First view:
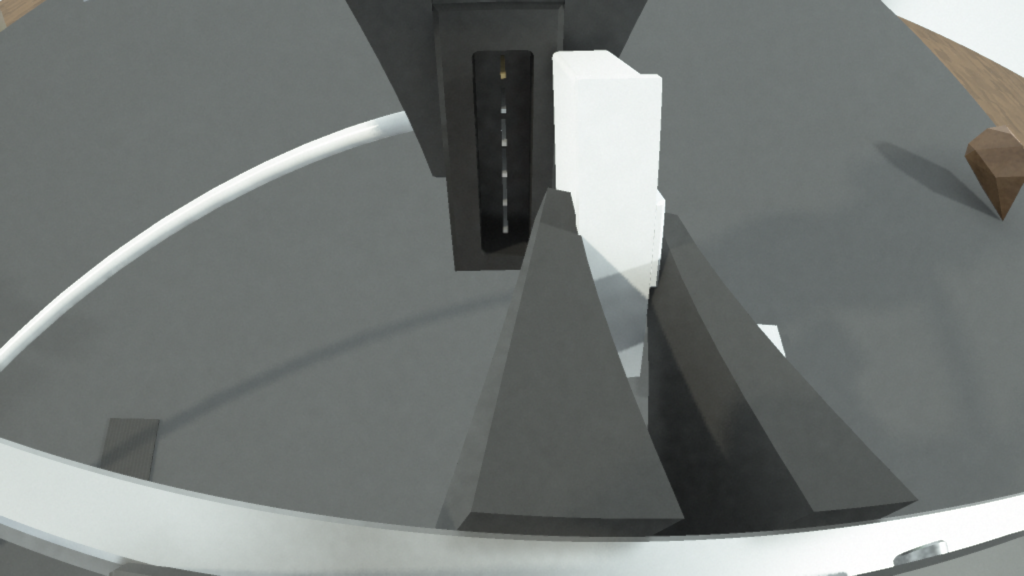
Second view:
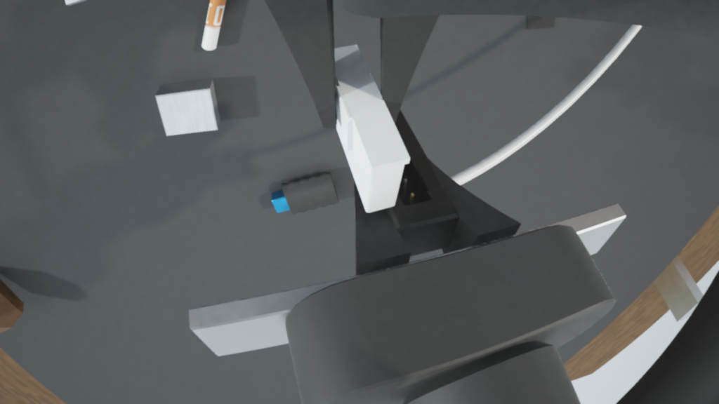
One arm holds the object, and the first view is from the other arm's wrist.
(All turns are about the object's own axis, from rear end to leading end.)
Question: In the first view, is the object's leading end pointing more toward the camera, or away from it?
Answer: Away

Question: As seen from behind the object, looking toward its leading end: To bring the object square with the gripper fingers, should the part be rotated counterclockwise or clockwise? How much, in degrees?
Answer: Clockwise, 16 degrees

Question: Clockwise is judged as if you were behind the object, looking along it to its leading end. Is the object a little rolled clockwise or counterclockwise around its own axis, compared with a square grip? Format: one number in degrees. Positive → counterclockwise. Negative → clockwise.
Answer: 16

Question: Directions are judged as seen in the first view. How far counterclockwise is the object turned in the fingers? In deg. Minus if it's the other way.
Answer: 16
